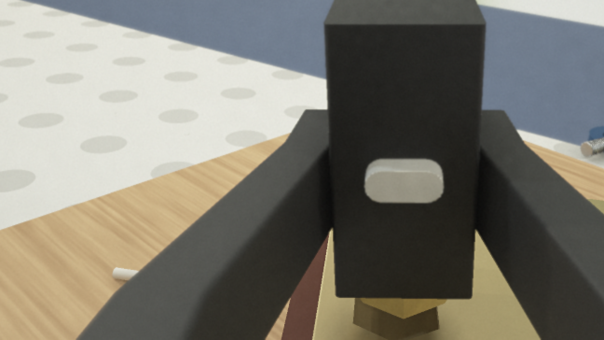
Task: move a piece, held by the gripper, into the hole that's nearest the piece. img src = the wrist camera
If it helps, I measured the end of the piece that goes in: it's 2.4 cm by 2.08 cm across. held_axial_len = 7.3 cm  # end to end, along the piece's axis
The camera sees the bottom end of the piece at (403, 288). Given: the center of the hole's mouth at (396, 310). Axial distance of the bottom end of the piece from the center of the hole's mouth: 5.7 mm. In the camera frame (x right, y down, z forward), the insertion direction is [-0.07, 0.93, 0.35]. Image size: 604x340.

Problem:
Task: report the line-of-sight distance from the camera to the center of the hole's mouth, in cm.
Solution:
17.2 cm
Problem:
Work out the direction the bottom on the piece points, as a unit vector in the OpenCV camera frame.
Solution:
[0.01, 0.93, 0.37]
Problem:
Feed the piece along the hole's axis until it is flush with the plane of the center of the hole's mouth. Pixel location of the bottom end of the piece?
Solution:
(401, 307)
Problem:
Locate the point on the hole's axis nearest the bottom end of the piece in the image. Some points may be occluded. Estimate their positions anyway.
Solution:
(397, 291)
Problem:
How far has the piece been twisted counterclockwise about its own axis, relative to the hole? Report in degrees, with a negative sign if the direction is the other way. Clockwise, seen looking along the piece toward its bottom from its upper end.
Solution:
-1
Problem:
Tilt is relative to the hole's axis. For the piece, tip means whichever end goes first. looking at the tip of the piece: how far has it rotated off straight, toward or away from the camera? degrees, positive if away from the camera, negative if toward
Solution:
+2°
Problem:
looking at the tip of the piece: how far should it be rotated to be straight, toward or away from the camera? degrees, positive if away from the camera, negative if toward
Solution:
-2°
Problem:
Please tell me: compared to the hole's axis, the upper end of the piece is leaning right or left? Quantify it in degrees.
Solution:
Left, 4°
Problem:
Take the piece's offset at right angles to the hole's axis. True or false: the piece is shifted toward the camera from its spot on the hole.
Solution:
False
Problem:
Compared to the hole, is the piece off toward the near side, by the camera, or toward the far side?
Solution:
Toward the far side, 1.4 mm.
